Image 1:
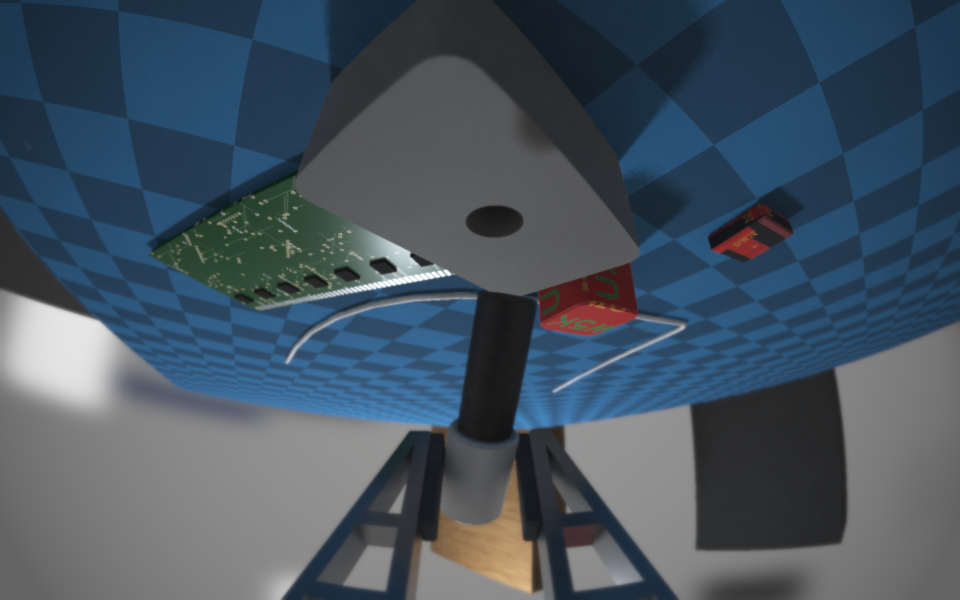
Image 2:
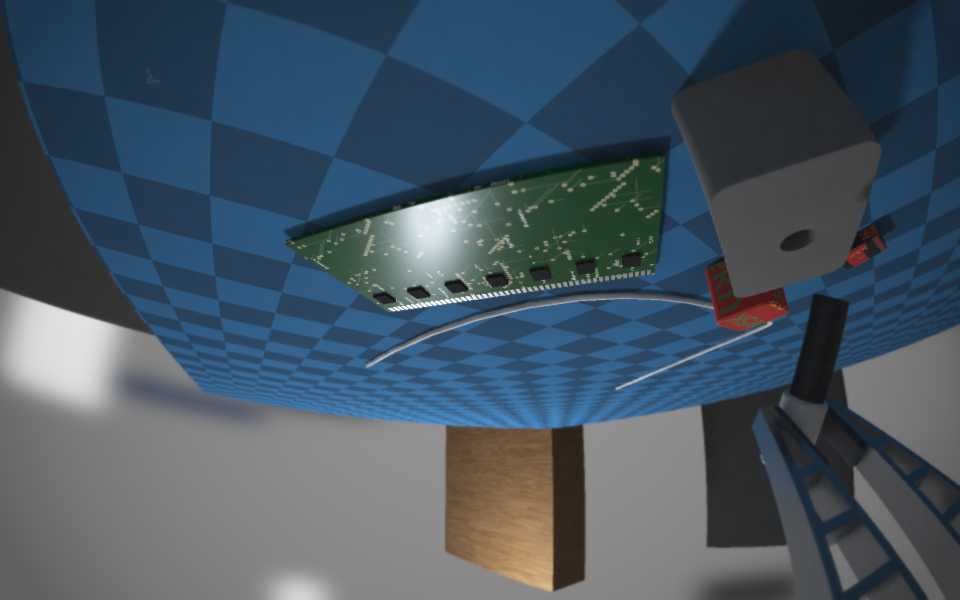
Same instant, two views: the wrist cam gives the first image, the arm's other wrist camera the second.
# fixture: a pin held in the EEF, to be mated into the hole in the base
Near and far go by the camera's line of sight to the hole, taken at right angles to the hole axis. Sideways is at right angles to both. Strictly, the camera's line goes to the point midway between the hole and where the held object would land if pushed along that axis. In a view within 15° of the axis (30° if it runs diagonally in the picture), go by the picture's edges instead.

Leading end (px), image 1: [507, 297]
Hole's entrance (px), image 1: [494, 222]
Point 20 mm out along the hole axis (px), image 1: [497, 352]
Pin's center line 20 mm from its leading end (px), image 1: [483, 435]
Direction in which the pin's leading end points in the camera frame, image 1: [0.16, -0.98, -0.14]
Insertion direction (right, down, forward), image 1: [0.00, -0.92, 0.38]
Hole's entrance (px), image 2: [798, 240]
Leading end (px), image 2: [831, 297]
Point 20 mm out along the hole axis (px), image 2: [827, 337]
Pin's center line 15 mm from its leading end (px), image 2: [812, 377]
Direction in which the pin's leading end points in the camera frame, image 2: [0.16, -0.98, -0.14]
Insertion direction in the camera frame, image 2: [0.00, -0.92, 0.38]
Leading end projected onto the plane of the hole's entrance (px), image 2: [810, 234]
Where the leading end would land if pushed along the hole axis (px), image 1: [504, 212]
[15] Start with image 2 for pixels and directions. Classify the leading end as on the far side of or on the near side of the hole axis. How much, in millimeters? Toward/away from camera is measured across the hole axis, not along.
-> 0 mm
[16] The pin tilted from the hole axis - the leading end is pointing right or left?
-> Right
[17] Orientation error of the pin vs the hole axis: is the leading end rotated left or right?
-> Right
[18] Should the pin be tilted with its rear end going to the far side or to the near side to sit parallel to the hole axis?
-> Near side
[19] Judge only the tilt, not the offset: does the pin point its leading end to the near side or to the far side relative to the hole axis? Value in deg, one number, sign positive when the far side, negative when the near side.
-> -12
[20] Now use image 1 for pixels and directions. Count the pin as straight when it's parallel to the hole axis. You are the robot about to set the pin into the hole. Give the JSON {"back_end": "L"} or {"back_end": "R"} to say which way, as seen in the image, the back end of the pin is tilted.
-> {"back_end": "L"}
